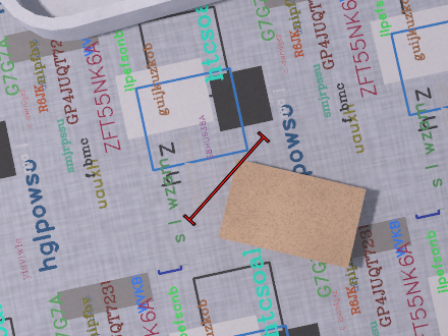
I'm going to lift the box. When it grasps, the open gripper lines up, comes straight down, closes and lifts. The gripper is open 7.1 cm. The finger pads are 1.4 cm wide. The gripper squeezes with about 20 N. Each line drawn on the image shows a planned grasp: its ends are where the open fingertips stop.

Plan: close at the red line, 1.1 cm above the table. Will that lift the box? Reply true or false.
false
